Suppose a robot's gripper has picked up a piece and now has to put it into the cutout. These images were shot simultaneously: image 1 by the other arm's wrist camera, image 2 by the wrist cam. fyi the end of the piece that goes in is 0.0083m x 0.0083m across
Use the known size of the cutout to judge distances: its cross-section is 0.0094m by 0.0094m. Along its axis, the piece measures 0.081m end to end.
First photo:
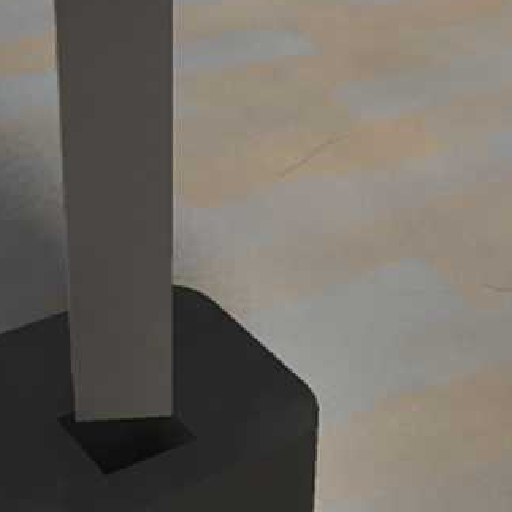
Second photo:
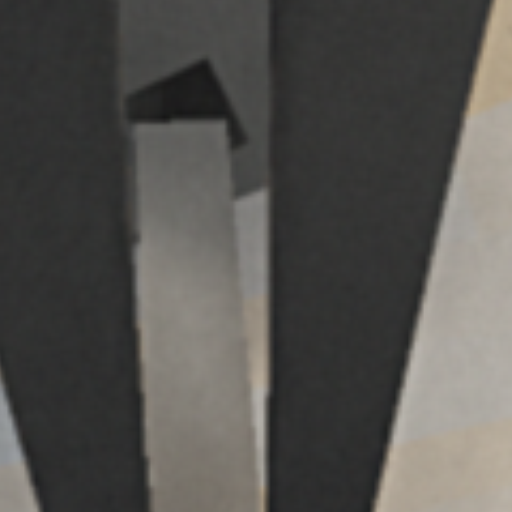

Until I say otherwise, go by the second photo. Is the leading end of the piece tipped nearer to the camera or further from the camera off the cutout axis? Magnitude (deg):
Further, 1.3°
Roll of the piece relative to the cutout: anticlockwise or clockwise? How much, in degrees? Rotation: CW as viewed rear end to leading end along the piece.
Clockwise, 25.0°
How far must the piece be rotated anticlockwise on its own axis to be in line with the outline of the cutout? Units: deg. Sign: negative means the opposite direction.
25.0
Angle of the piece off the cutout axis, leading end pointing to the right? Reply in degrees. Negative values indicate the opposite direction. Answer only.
-1.7
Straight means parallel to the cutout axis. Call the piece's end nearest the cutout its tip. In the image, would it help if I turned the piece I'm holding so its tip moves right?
Yes
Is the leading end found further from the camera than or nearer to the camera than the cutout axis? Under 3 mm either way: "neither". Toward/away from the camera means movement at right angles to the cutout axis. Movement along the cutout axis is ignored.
neither
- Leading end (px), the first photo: [120, 390]
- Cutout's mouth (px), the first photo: [126, 428]
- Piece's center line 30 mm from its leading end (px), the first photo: [112, 71]
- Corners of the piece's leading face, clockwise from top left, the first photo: [71, 365], [162, 360], [172, 415], [75, 421]
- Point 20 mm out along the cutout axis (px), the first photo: [115, 241]
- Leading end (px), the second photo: [181, 164]
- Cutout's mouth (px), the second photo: [184, 121]
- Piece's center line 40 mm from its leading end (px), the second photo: [202, 464]
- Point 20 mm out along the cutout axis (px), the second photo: [187, 260]
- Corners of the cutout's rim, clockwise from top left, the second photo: [116, 100], [207, 56], [250, 142], [163, 181]
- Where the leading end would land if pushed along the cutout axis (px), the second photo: [181, 130]
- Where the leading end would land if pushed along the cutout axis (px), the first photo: [123, 434]
